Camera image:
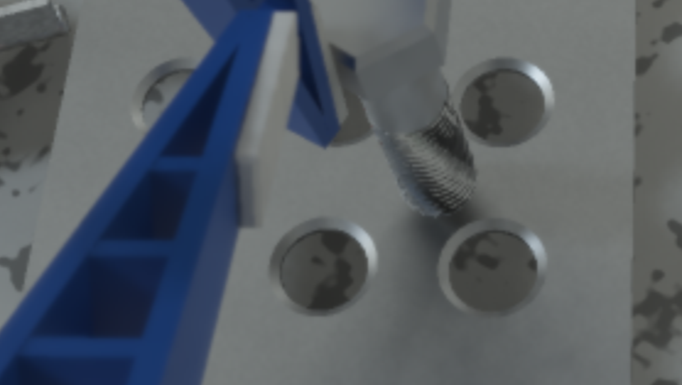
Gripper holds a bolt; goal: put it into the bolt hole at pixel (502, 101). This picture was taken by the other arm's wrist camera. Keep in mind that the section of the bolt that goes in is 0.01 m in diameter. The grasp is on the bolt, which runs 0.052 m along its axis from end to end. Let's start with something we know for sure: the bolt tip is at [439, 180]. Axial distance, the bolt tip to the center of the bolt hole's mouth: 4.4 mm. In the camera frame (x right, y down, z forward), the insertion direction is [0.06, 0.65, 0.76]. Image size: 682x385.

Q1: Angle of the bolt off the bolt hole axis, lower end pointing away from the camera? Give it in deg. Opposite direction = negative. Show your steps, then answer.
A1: If it were straight, the bolt would be seen about 30° from end-on
It's seen about 24° from end-on
Its back end leans 30 - 24 = 6° nearer to the camera, so its lower end points further from the camera
Final answer: 6
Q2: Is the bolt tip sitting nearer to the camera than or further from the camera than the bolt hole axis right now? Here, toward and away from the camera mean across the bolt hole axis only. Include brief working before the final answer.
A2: Lower end at [439, 180], bolt hole at [502, 101]
Gap along the axis ≈ 4.4 mm
Pushed straight in, it lands at [442, 198]
Its miss has a component of 84.6 px nearer to the camera
Scale that way ≈ 6.86 px/mm
Offset = 84.6 / 6.86 = 12.3 mm
Final answer: nearer
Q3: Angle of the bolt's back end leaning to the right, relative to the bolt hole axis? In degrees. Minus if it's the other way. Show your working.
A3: Lower end at [439, 180]
30 mm back along its center line: [398, 77]
If it were straight, that would be at [414, 49]
The difference has a component of 19.8 px to the left
At about 8.84 px/mm, that's 19.8 / 8.84 = 2.2 mm
Its back end leans asin(2.2 / 30) = 4° that way, so its lower end points to the right
Final answer: -4
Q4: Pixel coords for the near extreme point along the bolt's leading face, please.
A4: [444, 216]
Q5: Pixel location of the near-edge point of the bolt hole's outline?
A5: [508, 138]
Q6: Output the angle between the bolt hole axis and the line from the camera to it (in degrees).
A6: 32
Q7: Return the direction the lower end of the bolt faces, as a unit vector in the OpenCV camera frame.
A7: [0.11, 0.55, 0.83]
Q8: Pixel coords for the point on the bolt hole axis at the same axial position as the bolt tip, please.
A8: [499, 83]
